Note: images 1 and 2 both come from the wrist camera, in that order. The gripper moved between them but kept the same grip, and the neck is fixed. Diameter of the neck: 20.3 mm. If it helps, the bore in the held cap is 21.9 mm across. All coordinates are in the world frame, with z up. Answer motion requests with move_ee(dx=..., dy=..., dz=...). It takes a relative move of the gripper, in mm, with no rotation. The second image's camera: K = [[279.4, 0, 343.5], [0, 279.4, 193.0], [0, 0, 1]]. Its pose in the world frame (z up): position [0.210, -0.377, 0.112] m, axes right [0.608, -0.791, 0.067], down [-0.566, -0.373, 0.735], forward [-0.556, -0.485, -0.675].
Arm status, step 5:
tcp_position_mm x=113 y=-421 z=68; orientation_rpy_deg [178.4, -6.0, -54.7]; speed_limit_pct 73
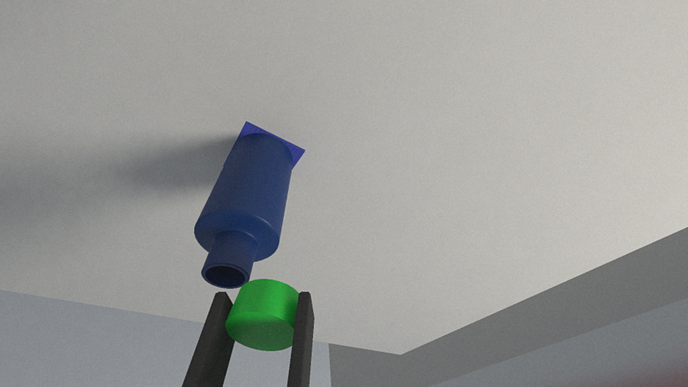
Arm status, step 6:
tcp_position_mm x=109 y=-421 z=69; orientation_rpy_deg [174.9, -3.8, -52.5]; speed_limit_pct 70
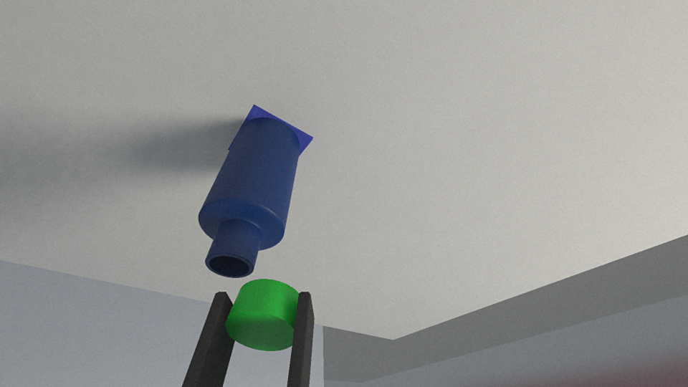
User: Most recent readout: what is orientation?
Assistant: [174.9, -3.8, -52.5]

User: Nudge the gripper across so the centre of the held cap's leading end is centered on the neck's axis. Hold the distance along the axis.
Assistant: move_ee(dx=-13, dy=16, dz=-1)

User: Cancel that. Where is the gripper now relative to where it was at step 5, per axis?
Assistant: x=-4 y=0 z=1
